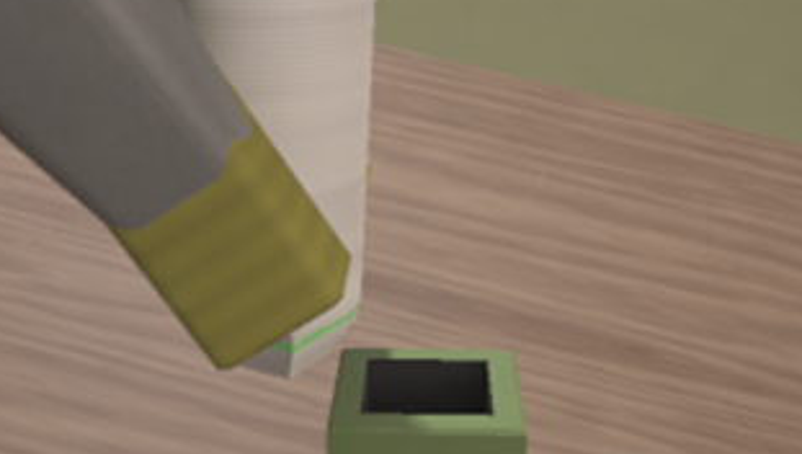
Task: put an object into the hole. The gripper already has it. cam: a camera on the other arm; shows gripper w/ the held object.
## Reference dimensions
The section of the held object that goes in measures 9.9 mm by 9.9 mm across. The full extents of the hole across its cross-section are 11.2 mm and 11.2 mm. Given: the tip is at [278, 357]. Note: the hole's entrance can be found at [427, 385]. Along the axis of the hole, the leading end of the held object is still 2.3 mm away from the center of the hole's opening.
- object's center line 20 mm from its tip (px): [272, 134]
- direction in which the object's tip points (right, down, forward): [-0.03, 0.95, 0.33]
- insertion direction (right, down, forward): [-0.03, 0.95, 0.33]
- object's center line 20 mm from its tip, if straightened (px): [272, 134]
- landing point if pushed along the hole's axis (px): [279, 381]
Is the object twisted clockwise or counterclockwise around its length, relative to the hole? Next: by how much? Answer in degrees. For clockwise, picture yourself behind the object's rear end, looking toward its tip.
28° clockwise
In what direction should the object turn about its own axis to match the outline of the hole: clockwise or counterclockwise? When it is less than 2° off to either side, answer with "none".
counterclockwise
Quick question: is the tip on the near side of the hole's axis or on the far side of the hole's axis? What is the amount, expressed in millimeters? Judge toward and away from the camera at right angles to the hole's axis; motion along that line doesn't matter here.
1.2 mm to the far side
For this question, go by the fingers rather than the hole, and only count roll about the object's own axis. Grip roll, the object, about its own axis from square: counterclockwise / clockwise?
clockwise
